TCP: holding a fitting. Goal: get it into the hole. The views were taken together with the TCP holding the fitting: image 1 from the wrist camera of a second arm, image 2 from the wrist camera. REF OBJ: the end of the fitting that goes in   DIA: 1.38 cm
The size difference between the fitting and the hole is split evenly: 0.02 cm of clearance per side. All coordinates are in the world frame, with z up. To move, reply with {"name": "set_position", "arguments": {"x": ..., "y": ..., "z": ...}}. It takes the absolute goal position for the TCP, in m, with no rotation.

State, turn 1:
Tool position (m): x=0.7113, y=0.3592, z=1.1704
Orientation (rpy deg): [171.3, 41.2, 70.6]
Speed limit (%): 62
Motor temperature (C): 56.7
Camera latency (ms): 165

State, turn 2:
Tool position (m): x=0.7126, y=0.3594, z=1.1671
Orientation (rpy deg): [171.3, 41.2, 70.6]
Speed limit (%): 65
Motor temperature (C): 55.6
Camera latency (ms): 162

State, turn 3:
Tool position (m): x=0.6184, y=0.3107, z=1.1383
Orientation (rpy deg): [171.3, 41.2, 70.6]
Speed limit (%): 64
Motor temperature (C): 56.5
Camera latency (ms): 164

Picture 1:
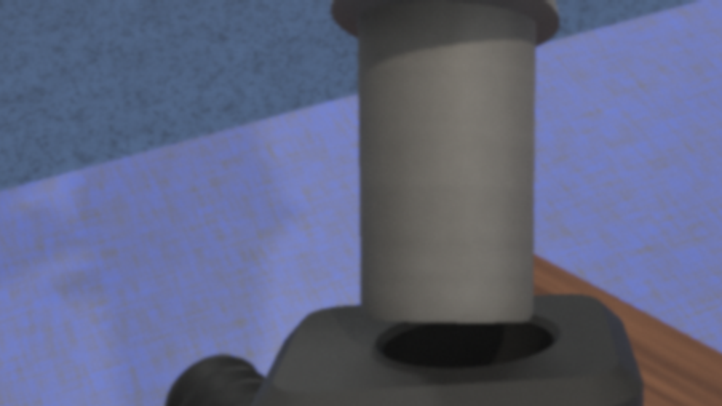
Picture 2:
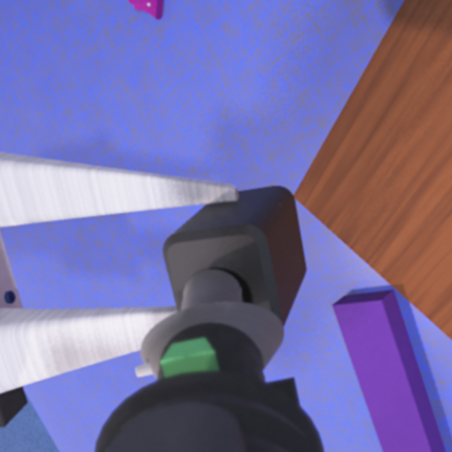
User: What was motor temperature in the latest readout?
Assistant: 56.5 C

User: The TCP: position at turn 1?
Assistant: x=0.7113, y=0.3592, z=1.1704
